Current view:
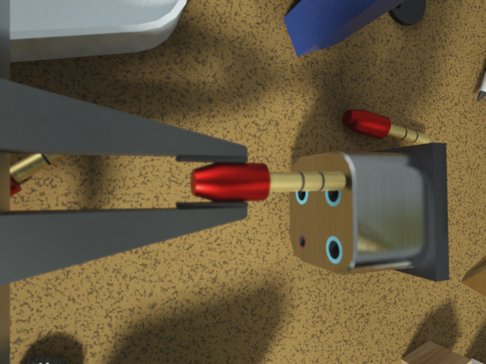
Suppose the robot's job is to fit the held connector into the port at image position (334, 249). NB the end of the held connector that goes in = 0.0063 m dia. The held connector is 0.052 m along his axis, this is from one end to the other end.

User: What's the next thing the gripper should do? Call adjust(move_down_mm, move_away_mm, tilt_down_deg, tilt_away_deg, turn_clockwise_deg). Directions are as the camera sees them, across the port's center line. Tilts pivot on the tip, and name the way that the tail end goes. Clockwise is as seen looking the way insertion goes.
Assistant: adjust(24.0, 9.3, 0, 0, 0)
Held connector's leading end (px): (341, 181)
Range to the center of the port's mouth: 13.9 cm
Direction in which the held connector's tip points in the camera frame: [0.93, -0.01, 0.36]
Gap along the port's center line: 1.2 mm
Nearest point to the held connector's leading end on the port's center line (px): (331, 250)
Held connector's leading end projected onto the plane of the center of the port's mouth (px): (344, 181)
